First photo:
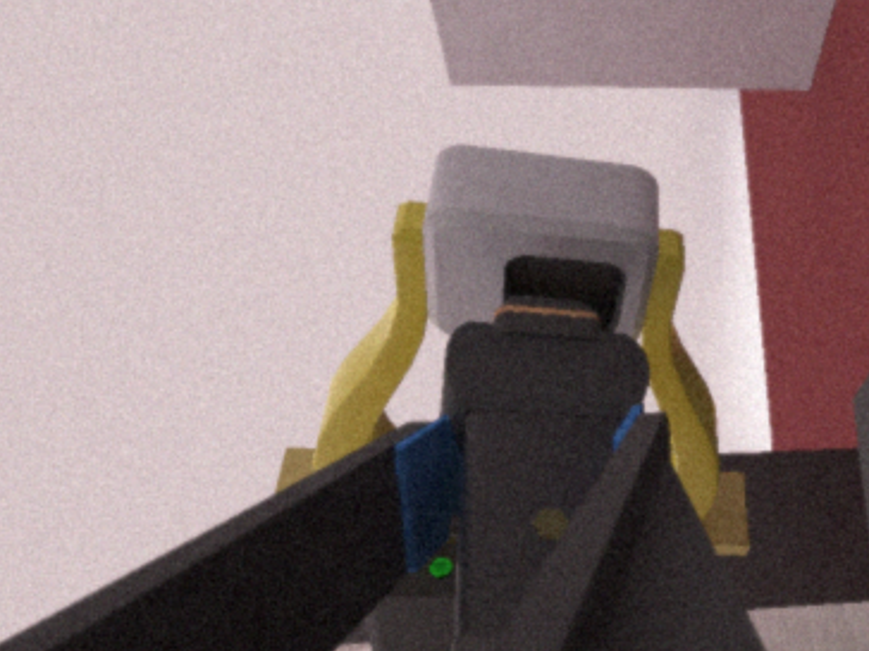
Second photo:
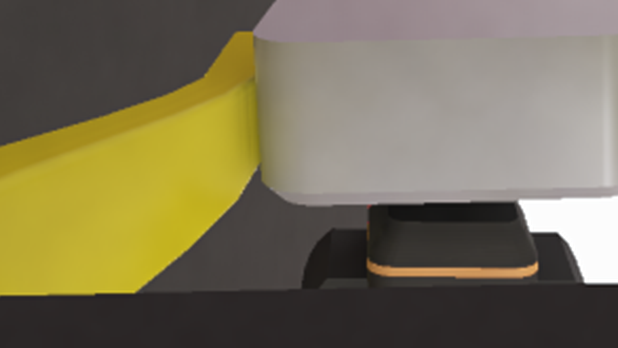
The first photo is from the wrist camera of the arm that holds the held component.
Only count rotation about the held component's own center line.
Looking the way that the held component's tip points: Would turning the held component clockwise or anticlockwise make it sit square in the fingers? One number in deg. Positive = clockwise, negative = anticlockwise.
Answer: -19
